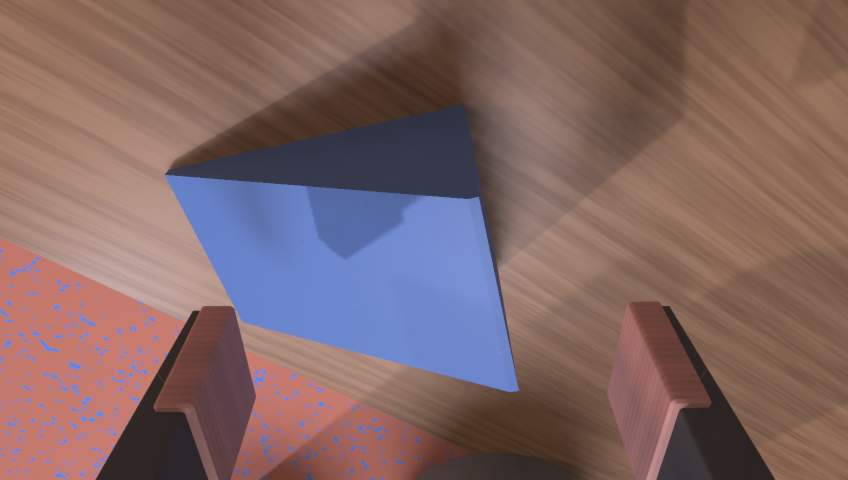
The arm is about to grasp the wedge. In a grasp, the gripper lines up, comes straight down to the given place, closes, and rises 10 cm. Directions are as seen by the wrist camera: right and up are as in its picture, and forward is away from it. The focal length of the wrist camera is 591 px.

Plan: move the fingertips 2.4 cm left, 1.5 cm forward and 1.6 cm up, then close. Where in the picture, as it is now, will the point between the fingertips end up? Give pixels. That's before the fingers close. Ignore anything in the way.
[327, 270]

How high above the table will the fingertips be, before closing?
2.9 cm

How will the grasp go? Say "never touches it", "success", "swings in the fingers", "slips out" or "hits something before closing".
hits something before closing
